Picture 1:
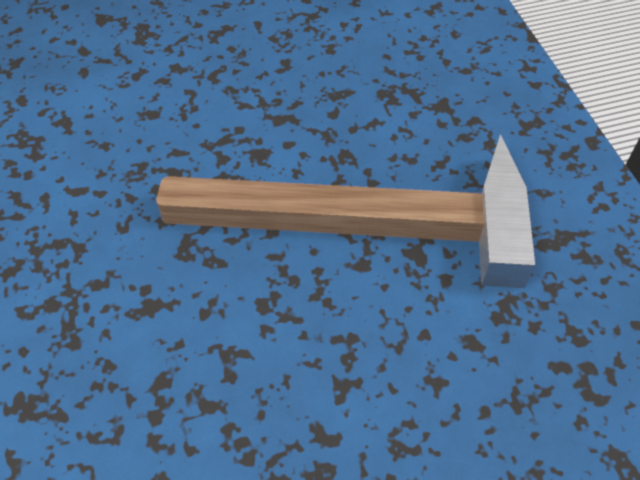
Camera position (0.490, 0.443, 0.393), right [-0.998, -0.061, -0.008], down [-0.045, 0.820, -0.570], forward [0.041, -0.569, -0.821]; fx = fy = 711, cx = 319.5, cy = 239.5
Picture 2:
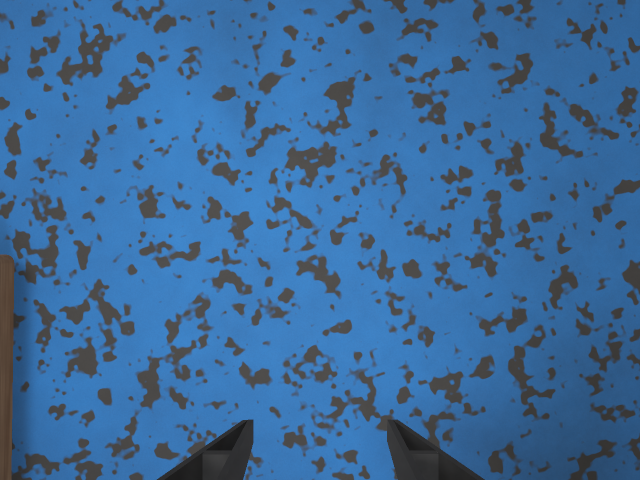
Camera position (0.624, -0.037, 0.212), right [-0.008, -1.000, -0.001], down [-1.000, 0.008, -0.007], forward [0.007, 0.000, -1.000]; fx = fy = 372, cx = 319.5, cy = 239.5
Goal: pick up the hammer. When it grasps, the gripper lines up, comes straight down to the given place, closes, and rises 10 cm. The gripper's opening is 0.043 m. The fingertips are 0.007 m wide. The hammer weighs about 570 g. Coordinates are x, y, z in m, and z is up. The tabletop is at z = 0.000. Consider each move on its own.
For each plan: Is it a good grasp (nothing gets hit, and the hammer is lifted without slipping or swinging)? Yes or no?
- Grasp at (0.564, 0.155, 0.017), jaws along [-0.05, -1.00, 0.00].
No
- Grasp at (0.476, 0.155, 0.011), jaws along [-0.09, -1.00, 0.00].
No
